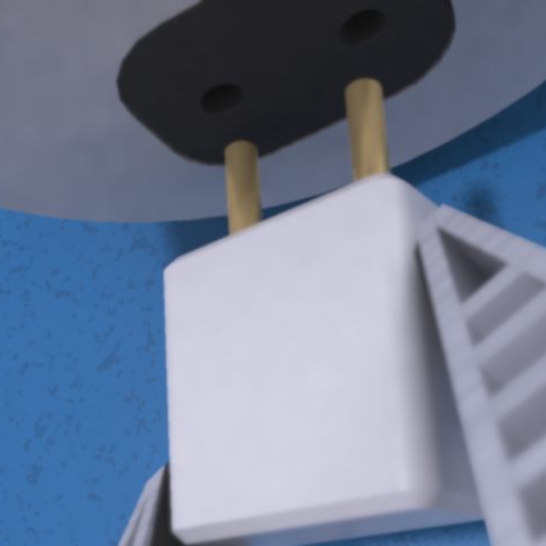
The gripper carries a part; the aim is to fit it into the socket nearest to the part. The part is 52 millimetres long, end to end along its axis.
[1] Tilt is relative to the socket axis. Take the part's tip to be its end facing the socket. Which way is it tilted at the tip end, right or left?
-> right
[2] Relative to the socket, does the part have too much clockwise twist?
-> No.
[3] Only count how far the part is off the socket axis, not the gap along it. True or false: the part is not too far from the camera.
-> False
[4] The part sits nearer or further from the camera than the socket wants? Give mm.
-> Further, 5.3 mm.
